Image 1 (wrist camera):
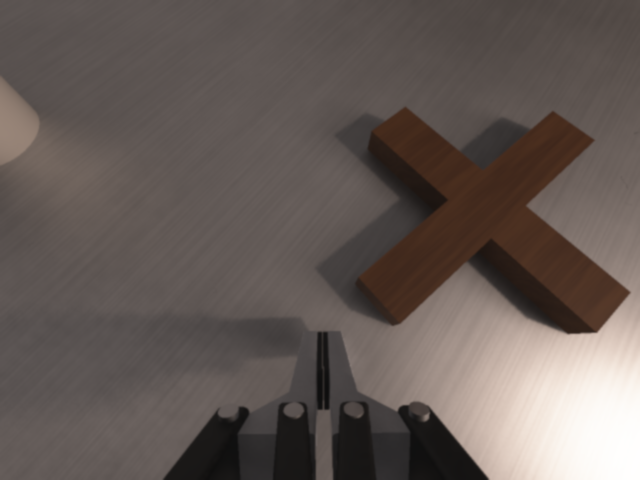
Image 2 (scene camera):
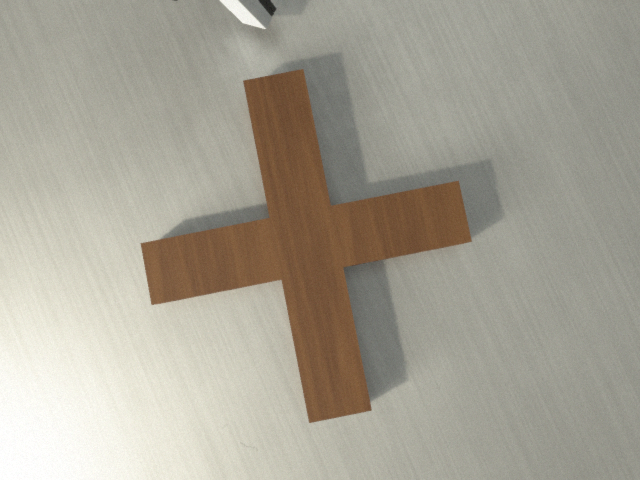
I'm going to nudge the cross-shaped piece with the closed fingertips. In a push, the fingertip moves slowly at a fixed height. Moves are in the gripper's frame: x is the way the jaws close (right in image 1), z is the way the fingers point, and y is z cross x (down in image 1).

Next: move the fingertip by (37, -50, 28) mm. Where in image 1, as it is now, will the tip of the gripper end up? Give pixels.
(402, 213)

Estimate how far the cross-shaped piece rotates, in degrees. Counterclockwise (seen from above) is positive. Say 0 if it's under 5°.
-18
